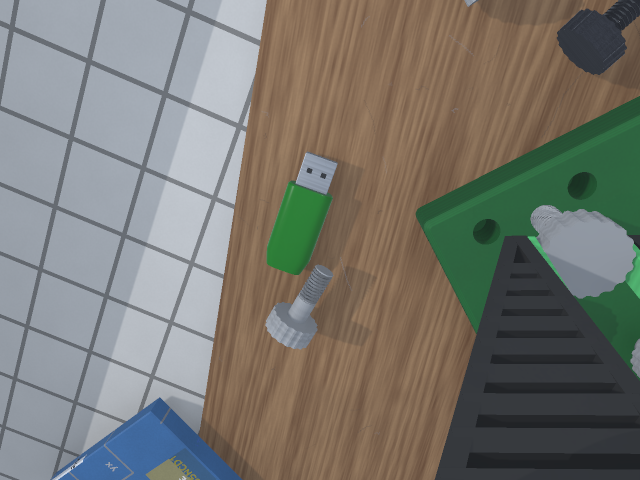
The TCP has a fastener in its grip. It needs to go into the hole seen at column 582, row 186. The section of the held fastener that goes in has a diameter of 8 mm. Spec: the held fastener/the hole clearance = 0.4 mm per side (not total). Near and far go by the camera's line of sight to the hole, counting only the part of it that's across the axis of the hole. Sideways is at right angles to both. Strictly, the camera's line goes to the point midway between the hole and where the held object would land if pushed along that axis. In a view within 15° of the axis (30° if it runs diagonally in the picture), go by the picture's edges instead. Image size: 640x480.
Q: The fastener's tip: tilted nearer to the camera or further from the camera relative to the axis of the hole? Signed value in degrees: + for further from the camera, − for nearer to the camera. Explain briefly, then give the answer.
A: Tip at (544, 217)
30 mm back along its center line: (587, 259)
If it were straight, that would be at (601, 249)
The difference has a component of 6.1 px nearer to the camera
At about 4.37 px/mm, that's 6.1 / 4.37 = 1.4 mm
Its tail end leans asin(1.4 / 30) = 3° that way, so its tip points further from the camera
Final answer: +3

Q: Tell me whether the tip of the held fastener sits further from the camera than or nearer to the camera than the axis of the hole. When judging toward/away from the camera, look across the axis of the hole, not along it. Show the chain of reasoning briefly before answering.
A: Tip at (544, 217), hole at (582, 186)
Gap along the axis ≈ 15.2 mm
Pushed straight in, it lands at (524, 206)
Its miss has a component of 39.2 px nearer to the camera
Scale that way ≈ 3.1 px/mm
Offset = 39.2 / 3.1 = 12.6 mm
Final answer: nearer

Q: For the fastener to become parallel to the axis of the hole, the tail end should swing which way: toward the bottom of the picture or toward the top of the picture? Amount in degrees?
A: 6° up

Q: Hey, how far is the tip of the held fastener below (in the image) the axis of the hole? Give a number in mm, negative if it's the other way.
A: +12.6
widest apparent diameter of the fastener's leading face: 29 px
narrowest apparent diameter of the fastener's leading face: 25 px
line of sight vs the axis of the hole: 28°
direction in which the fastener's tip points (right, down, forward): [0.16, -0.36, 0.92]
